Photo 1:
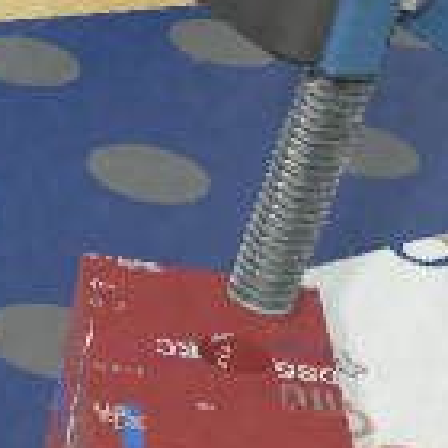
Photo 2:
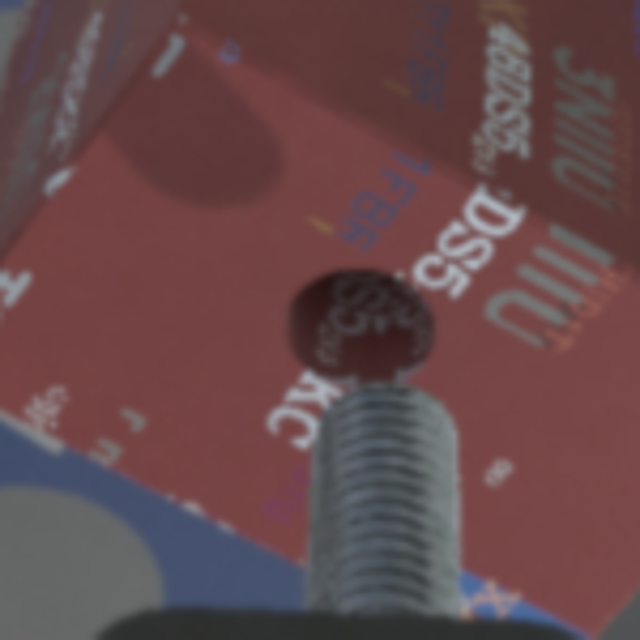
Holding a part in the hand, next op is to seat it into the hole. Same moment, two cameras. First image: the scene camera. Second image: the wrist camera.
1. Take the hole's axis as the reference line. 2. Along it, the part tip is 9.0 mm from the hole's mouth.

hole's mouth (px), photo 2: (360, 328)
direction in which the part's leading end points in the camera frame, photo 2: [-0.05, -0.36, 0.93]
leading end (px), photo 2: (384, 437)
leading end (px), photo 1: (259, 298)
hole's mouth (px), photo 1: (234, 354)
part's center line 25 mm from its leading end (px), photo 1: (325, 112)
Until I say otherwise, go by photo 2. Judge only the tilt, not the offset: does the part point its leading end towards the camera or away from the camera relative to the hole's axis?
away
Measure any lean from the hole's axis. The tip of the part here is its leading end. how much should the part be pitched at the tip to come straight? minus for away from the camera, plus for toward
+5°
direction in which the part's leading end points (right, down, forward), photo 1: [-0.20, 0.89, 0.42]
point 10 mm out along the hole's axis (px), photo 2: (347, 447)
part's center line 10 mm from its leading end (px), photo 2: (383, 554)
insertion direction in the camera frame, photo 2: [0.01, -0.44, 0.90]
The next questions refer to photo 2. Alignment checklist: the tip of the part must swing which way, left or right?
right
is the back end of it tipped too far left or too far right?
right
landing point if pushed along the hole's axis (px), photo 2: (394, 331)
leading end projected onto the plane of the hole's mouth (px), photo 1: (244, 363)
